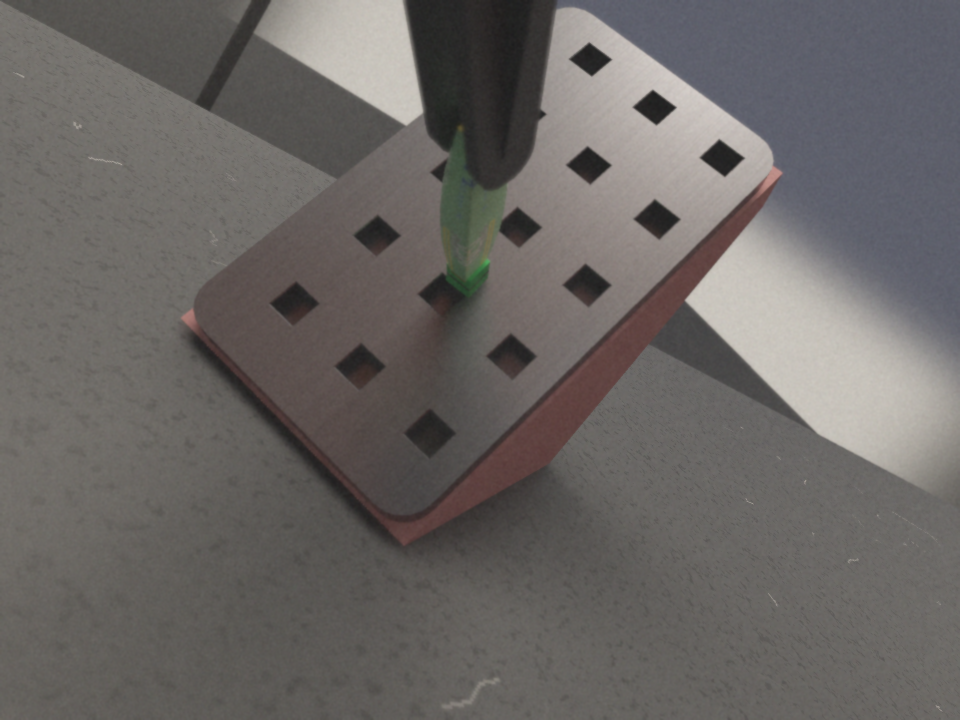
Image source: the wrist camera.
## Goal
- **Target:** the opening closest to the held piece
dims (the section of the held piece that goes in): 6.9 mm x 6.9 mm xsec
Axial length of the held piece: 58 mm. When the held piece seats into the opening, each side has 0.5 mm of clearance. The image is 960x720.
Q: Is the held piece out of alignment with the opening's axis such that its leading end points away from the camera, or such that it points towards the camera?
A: away
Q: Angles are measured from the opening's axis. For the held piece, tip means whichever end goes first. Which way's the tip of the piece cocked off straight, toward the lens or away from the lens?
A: Away
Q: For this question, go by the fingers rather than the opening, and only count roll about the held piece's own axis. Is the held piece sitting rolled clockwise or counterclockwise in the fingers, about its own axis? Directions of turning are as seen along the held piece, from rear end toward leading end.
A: counterclockwise
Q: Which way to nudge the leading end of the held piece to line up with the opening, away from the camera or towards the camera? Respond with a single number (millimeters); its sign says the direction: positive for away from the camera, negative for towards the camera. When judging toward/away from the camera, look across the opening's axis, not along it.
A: -3.7
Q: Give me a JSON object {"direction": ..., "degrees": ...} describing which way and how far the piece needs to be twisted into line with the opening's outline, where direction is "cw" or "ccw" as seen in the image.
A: {"direction": "cw", "degrees": 4}
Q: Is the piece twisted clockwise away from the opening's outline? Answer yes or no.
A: No
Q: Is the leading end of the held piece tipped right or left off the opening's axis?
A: left
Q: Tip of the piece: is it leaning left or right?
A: Left.
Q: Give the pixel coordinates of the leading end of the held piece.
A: x=467, y=279
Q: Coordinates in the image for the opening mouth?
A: x=442, y=294
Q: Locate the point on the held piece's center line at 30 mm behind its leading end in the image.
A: x=472, y=212
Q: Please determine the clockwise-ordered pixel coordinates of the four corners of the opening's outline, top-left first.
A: x=418, y=294, x=442, y=273, x=466, y=294, x=441, y=315
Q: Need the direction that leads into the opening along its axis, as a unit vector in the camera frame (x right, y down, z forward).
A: [-0.03, 0.39, 0.92]
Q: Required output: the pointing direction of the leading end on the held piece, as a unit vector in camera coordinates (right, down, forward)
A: [-0.06, 0.37, 0.93]
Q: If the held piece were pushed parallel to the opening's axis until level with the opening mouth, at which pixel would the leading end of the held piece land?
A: x=467, y=280
